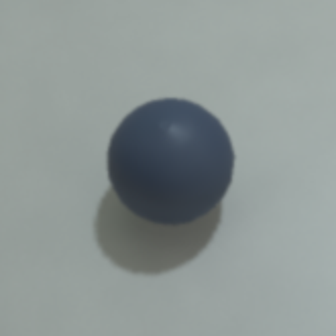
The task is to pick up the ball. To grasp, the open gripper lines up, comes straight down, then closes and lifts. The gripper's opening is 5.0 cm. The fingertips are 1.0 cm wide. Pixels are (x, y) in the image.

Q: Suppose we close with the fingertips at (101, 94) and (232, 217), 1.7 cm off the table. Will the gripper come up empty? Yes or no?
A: No
